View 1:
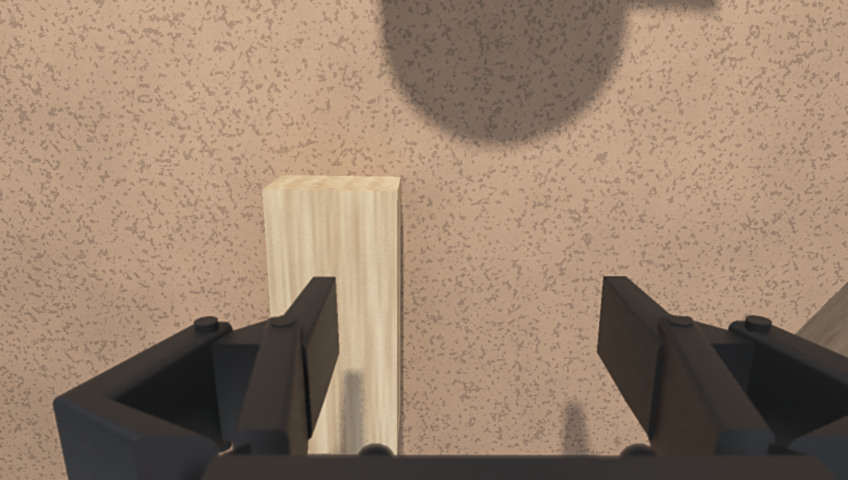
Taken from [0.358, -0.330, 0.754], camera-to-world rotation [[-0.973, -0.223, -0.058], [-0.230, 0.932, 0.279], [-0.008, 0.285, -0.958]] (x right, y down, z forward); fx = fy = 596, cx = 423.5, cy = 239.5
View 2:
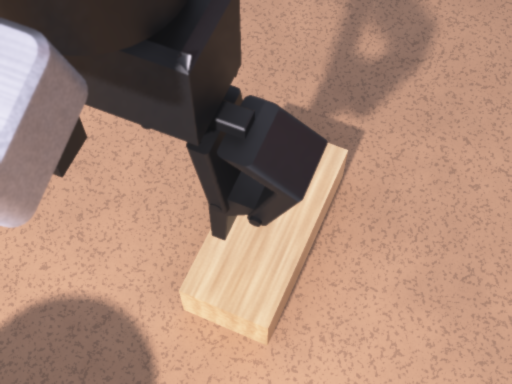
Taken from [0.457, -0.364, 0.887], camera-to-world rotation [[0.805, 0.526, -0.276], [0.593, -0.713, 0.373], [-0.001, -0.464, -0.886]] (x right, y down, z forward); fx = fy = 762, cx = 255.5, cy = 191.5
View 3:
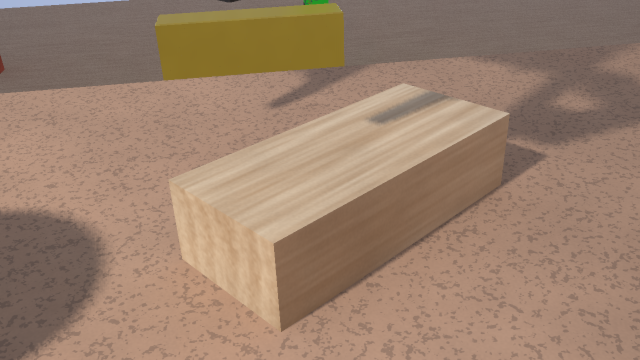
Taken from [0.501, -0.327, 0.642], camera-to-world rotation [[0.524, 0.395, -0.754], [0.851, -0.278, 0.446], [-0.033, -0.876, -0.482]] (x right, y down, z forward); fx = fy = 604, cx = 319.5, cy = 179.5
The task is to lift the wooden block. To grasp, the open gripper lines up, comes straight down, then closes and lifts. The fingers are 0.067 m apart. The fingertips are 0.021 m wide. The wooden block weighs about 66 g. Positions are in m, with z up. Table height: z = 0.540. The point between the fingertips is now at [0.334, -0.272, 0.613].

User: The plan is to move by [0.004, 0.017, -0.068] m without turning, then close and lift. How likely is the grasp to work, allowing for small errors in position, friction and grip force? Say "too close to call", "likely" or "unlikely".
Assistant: unlikely

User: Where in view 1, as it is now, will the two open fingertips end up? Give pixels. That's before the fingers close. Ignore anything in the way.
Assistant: [344, 279] and [523, 279]

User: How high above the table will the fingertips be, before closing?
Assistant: 0.004 m
